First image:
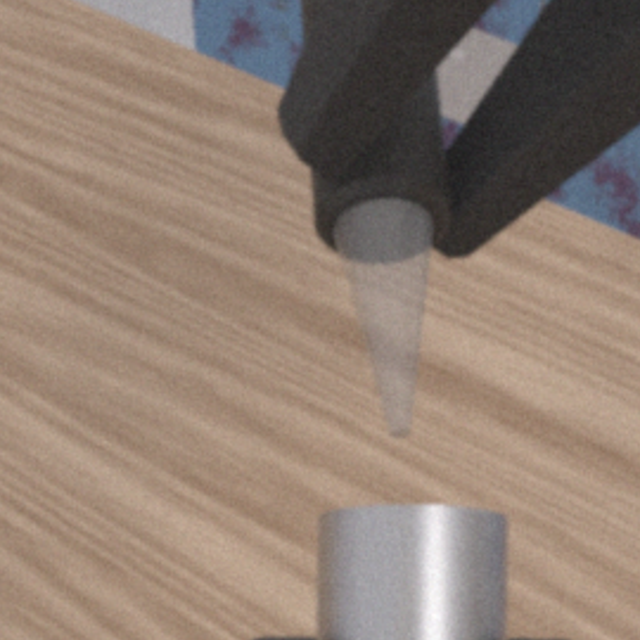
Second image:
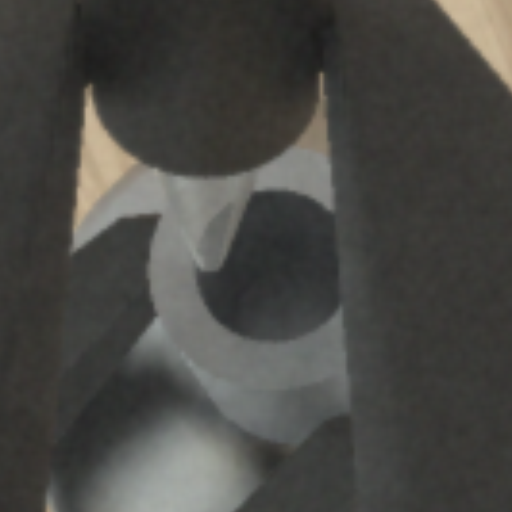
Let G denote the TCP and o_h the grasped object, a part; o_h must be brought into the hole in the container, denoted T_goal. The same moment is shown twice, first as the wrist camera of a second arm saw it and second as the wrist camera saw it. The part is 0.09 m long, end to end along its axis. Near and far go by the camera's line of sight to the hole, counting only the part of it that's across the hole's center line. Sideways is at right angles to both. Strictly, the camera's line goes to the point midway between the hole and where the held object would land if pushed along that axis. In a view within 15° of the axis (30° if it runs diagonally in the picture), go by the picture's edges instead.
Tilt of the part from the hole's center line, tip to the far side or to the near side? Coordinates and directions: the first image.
near side
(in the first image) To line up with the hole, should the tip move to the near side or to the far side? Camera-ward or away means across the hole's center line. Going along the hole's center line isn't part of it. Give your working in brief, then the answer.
The first image: tip at (399, 433), hole at (412, 519)
The second image: tip at (209, 258), hole at (273, 264)
Let g be the gap along the axis, d the offset away from the first image's camera, and s the offset to the right in the first image
s ≈ -1.3 mm
In the first image it looks 7.8 mm out along the axis: 0.99 g - 0.14 d = 7.8
In the second image it looks -3.9 mm across the axis (right is positive): 0.93 d + 0.36 s = -3.9
Solving: g = 7.4 mm, d = -3.7 mm
Answer: far side
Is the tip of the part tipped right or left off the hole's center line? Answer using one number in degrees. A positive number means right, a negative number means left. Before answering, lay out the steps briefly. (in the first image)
Tip at (399, 433)
30 mm back along its center line: (377, 156)
If it were straight, that would be at (402, 113)
The difference has a component of 25.4 px left
At about 10.43 px/mm, that's 25.4 / 10.43 = 2.4 mm
Its rear end leans asin(2.4 / 30) = 5° that way, so its tip points right
Answer: 5
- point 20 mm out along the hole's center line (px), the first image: (414, 310)
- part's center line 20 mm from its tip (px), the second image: (206, 101)
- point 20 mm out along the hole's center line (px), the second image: (240, 180)
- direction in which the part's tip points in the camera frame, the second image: [0.01, 0.57, 0.82]
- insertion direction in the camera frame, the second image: [0.13, 0.38, 0.92]
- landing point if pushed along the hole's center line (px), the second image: (223, 285)
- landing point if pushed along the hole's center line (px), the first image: (399, 513)
